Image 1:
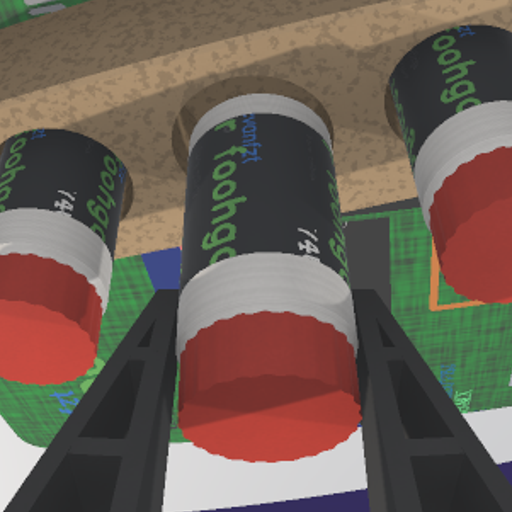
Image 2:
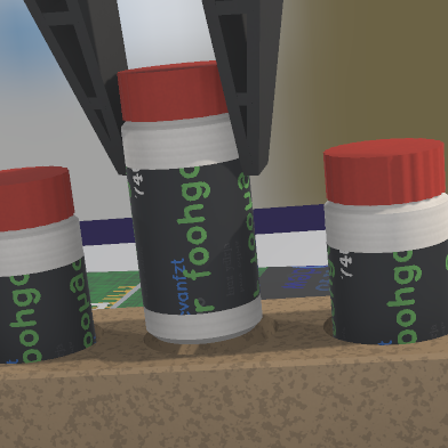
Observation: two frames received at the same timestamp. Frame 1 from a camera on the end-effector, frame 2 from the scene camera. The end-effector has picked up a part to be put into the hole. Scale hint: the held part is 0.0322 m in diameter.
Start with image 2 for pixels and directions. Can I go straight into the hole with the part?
Yes. It's lined up and straight, so slide it straight in.
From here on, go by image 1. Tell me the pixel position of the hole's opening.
(252, 142)
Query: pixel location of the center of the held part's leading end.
(260, 145)
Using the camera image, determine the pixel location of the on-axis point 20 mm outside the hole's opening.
(254, 203)
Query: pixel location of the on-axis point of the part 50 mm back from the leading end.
(266, 323)
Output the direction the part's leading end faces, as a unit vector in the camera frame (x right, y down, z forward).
[-0.03, -0.69, 0.72]
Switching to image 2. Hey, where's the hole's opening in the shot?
(210, 331)
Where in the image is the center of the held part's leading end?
(205, 327)
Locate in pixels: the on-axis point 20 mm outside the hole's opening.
(203, 261)
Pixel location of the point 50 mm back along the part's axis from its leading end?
(185, 147)
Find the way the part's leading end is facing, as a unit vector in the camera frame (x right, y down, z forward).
[0.10, 0.95, 0.28]
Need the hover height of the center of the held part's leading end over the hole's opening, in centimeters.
0.12 cm
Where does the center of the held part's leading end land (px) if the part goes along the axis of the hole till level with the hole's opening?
(205, 331)
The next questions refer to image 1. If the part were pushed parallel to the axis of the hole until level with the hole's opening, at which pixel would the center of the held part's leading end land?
(259, 141)
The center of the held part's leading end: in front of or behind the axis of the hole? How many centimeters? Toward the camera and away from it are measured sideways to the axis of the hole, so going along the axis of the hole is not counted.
0.00 cm
